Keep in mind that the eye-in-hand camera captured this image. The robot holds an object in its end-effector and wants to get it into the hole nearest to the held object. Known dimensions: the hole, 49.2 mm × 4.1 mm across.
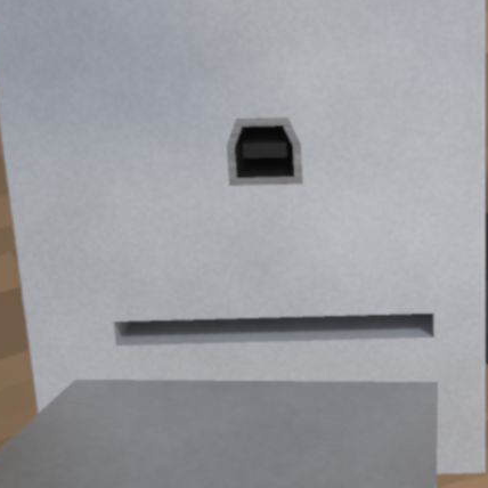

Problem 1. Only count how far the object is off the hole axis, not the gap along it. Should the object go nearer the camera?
No
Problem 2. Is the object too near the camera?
Yes
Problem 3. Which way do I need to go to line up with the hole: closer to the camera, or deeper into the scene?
Deeper into the scene.
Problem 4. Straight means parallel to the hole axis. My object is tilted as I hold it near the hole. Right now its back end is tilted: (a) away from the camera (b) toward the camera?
b
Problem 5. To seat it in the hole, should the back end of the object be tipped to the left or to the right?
right
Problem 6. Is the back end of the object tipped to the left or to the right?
left
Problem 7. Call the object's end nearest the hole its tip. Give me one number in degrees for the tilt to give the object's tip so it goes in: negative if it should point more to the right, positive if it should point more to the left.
+5°
